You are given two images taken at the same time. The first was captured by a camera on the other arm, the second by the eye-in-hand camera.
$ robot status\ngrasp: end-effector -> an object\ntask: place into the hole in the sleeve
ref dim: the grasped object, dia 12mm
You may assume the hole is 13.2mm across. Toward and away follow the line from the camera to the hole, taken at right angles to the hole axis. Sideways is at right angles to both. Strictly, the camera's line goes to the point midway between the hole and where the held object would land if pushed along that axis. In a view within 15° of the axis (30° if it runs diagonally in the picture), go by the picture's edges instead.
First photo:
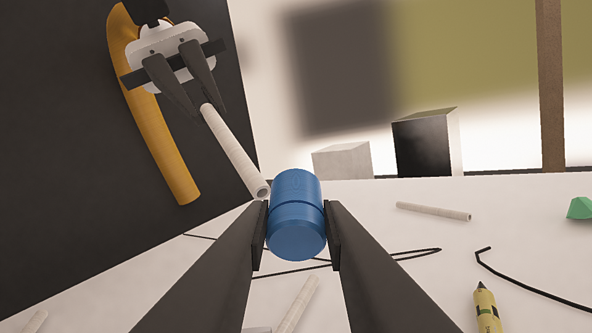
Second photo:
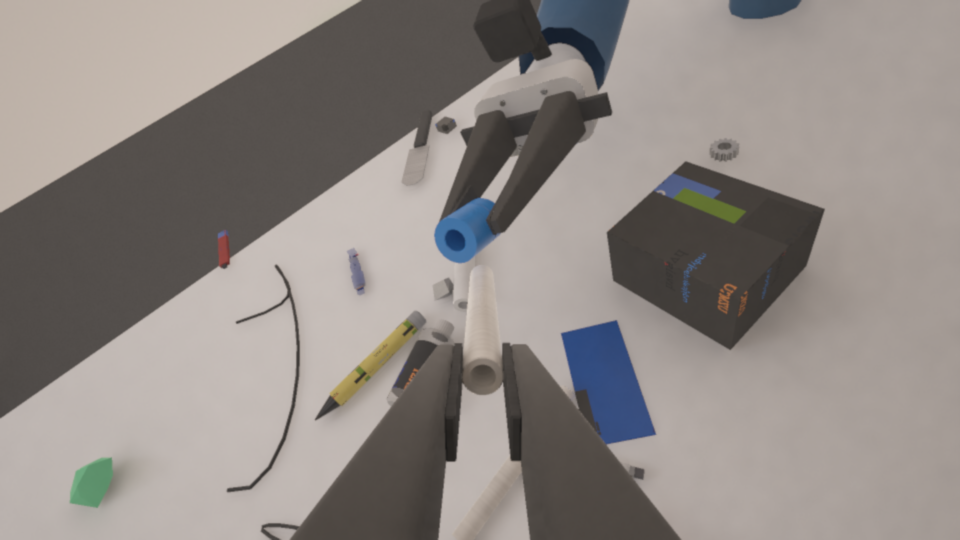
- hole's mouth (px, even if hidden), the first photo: (295, 188)
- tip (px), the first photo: (262, 193)
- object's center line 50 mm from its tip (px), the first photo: (233, 149)
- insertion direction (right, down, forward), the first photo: [0.00, 0.57, -0.82]
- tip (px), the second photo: (481, 276)
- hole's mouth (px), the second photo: (454, 240)
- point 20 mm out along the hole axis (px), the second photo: (435, 255)
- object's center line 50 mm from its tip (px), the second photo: (482, 306)
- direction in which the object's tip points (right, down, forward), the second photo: [0.00, -0.23, 0.97]
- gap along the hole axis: 14.9 mm
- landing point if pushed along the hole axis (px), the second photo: (494, 264)
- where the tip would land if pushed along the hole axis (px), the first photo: (259, 209)
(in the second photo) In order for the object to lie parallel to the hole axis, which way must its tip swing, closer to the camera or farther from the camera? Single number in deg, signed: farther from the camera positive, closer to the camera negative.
-29
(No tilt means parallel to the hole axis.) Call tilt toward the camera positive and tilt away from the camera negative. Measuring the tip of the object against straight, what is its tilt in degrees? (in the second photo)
-29°
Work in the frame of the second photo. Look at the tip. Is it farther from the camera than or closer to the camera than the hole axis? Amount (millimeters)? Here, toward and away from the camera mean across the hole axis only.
closer, 10.8 mm
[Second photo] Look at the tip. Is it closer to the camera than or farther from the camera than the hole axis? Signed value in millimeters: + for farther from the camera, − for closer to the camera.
-10.8
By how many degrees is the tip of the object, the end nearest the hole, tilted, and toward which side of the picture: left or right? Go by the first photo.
30° to the right
